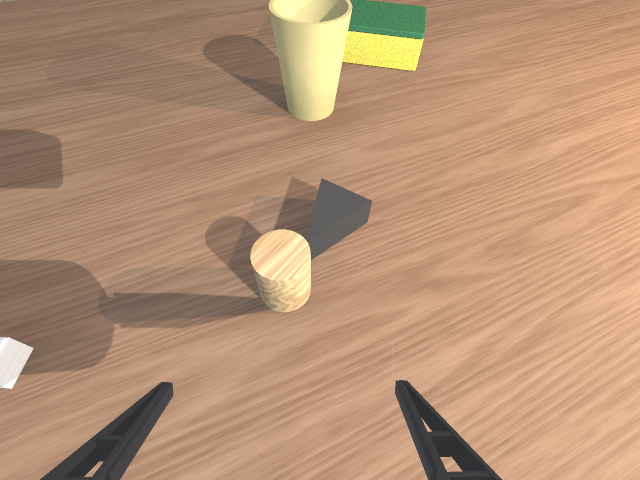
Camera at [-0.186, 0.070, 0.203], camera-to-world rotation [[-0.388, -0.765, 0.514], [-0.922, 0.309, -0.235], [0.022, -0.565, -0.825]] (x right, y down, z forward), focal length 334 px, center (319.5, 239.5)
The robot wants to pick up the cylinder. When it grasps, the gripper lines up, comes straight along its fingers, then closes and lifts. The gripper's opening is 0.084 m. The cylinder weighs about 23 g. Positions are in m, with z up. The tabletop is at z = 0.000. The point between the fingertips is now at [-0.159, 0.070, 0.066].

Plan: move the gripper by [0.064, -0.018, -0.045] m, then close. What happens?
It's held firmly, and lifts cleanly.

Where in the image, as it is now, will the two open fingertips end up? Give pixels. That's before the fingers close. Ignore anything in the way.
[212, 284] and [352, 284]
